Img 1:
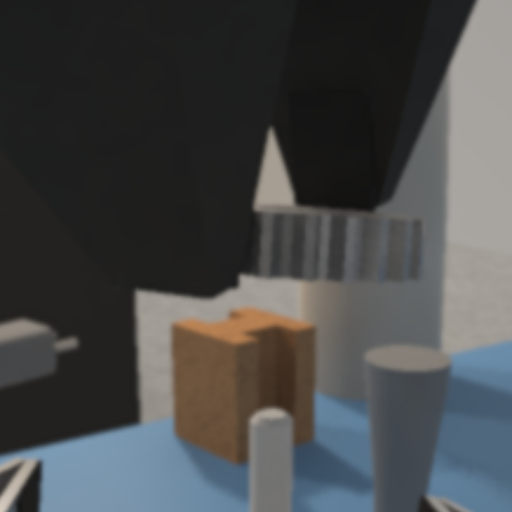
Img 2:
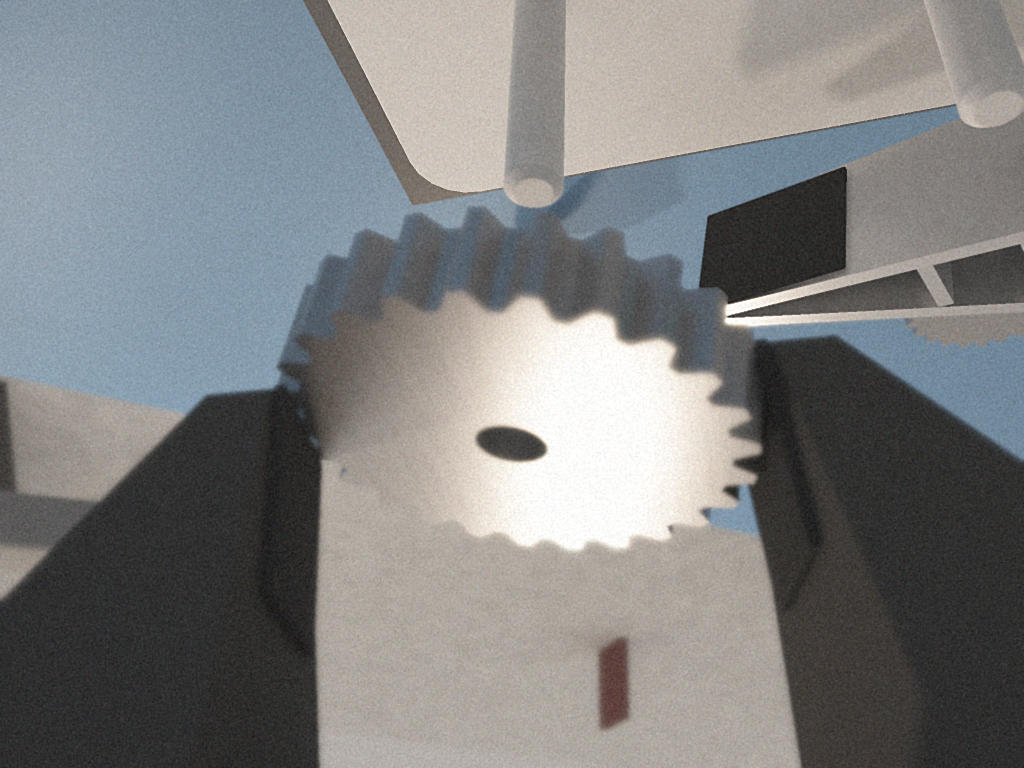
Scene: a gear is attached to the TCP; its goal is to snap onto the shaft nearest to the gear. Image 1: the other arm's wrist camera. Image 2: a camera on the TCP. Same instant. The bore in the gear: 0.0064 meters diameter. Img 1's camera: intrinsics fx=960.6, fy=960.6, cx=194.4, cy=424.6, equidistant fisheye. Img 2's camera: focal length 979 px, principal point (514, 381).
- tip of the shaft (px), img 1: (271, 413)
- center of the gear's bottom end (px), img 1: (276, 264)
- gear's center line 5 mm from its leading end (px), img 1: (278, 228)
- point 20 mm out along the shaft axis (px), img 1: (272, 278)
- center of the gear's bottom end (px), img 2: (526, 368)
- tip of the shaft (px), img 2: (533, 193)
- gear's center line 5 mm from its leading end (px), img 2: (517, 416)
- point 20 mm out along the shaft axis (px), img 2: (527, 354)
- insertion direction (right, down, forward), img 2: [0.04, -0.83, 0.55]
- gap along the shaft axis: 22.0 mm
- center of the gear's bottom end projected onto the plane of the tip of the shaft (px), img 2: (533, 188)
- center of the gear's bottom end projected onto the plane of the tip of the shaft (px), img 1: (276, 414)
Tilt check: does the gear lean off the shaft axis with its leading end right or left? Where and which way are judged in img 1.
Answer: left
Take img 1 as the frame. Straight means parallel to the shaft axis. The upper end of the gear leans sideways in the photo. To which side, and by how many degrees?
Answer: Right, 4°
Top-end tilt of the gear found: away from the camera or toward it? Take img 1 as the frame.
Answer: The top end is tilted 6° away from the camera.
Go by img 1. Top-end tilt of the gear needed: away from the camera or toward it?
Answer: The top end needs tilting 6° toward the camera.
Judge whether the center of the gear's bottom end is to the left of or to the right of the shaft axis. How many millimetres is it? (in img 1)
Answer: 0.6 mm right
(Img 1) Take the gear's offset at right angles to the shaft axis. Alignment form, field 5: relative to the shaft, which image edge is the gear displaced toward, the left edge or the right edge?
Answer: Right edge
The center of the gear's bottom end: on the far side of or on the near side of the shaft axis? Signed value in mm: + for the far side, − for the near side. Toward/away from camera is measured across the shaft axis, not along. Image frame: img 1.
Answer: -0.3
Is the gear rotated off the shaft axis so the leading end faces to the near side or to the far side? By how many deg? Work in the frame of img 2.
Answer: 1° to the near side
